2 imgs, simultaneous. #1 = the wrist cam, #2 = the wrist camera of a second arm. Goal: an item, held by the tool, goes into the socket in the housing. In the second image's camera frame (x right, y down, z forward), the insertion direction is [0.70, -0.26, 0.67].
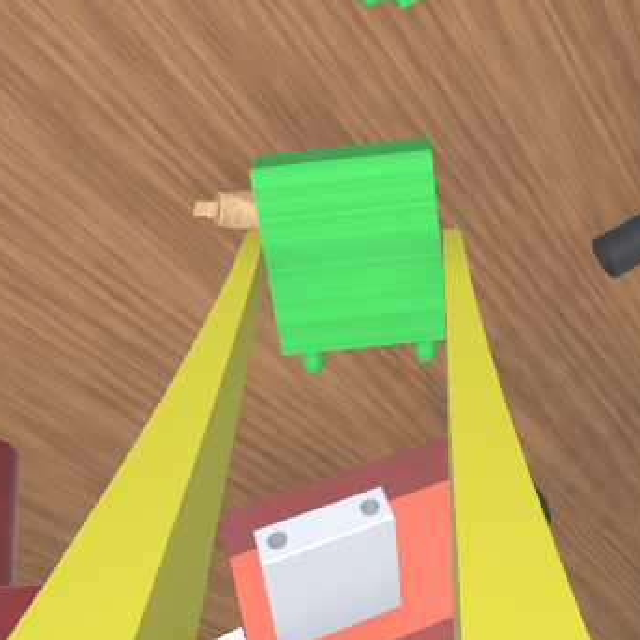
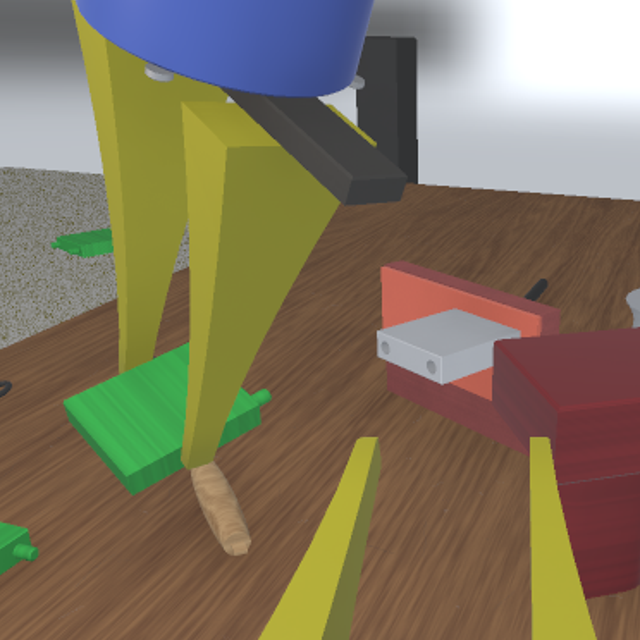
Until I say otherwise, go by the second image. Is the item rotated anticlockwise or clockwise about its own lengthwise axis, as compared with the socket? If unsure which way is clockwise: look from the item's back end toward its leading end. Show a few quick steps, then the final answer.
Across its leading end, its midline runs from (219, 347) to (272, 397)
Matched to the socket, that would run from (222, 359) to (270, 385)
So it's rolled about 19° clockwise
Answer: Clockwise
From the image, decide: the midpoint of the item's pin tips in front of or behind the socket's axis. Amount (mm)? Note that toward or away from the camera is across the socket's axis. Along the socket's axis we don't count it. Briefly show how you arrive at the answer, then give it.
The second image: leading end at (245, 371), socket at (407, 357)
The first image: leading end at (370, 363), socket at (324, 523)
Let g be the gap along the axis, d the offset away from the second image's camera, and s the offset downward in the second image
s ≈ -10.7 mm
In the second image it looks 47.9 mm out along the axis: 0.8 g + 0.6 d + 0.01 s = 47.9
In the first image it looks 14.1 mm across the axis (right is positive): 0.81 d - 0.58 s = 14.1
Solving: g = 52.7 mm, d = 9.7 mm
Answer: 9.7 mm behind
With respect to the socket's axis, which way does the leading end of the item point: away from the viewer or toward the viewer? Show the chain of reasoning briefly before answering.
If it were straight, the item would be seen about 64° from end-on
It's seen about 69° from end-on
Its back end leans 69 - 64 = 5° away from the viewer, so its leading end points toward the viewer
Answer: Toward
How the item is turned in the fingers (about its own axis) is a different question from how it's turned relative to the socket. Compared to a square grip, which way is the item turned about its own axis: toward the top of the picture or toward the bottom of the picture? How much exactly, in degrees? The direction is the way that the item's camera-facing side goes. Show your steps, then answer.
Across its leading end, its midline runs from (219, 347) to (272, 397)
Square in the fingers, that would run from (219, 345) to (272, 399)
So it's rolled about 2° toward the top of the picture
Answer: 2° up
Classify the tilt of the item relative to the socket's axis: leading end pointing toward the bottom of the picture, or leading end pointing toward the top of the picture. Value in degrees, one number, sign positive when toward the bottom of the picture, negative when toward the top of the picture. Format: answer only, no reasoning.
-10
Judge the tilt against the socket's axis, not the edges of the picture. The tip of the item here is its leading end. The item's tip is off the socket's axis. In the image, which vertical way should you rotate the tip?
Down
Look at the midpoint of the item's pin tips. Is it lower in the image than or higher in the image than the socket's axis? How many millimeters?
10.7 mm higher
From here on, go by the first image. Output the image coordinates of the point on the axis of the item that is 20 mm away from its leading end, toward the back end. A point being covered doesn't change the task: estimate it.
(358, 278)
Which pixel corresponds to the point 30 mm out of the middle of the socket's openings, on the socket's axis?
(312, 439)
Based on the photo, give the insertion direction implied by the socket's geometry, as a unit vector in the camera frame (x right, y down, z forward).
[0.05, 0.86, 0.51]
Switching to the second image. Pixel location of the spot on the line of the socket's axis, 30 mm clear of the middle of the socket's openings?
(334, 380)
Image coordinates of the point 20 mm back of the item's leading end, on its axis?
(185, 402)
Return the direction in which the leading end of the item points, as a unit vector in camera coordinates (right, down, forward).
[0.69, -0.44, 0.57]
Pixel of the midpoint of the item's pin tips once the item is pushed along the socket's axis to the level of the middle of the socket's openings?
(382, 332)
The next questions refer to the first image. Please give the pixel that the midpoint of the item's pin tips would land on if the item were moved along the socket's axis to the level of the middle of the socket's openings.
(383, 522)
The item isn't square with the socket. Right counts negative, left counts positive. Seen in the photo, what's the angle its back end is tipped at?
2°
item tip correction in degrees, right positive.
-2
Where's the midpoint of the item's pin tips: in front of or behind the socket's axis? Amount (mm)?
2.3 mm in front
